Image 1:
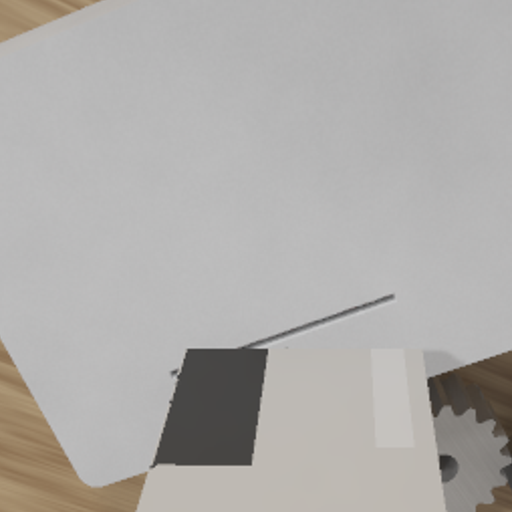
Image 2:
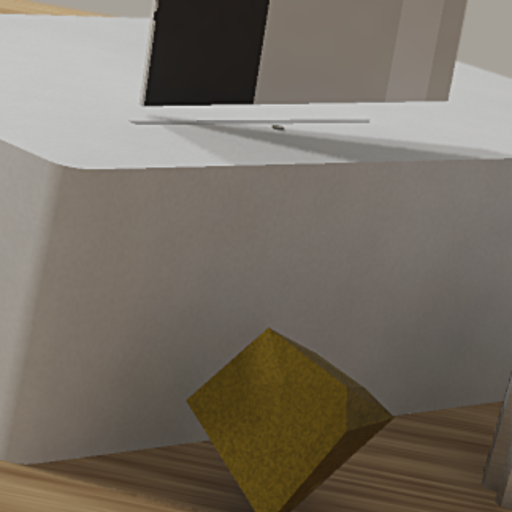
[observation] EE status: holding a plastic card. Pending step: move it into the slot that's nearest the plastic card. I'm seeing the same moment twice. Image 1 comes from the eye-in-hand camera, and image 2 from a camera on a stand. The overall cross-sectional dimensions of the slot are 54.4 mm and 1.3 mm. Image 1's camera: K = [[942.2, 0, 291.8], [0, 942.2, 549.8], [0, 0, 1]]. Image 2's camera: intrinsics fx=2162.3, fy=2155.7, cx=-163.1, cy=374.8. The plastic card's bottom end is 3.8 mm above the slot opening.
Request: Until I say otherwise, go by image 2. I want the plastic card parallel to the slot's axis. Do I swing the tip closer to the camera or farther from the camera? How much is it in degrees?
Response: Closer, 4.6°
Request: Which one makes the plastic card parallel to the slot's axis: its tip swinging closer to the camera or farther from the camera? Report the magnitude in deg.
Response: Closer, 4.6°
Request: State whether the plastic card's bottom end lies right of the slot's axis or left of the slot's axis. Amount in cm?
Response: Right, 0.50 cm
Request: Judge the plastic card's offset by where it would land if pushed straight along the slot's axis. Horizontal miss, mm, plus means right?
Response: 5.0 mm
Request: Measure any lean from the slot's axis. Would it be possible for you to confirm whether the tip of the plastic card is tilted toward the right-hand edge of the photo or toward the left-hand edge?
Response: It is tilted toward the right-hand edge.
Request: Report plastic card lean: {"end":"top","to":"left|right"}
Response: {"end":"top","to":"left"}
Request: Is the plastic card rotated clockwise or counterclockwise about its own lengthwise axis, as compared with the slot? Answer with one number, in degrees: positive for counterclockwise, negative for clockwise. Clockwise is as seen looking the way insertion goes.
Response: -17.9
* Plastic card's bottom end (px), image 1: (303, 349)
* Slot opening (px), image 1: (281, 337)
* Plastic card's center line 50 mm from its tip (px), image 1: (293, 469)
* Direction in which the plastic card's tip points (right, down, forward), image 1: [0.04, -0.61, 0.79]
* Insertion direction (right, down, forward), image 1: [-0.05, -0.58, 0.81]
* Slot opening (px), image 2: (259, 121)
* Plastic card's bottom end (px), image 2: (296, 103)
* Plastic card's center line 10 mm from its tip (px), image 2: (307, 41)
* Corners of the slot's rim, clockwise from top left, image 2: (136, 121), (366, 119), (372, 122), (142, 124)
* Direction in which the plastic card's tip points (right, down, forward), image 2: [-0.07, 0.92, 0.39]
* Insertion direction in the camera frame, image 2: [-0.16, 0.93, 0.33]
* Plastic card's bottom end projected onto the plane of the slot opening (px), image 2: (291, 127)
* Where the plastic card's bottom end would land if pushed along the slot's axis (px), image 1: (302, 343)
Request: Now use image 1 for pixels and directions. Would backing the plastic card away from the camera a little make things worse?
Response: Yes
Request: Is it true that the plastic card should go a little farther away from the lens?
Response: No
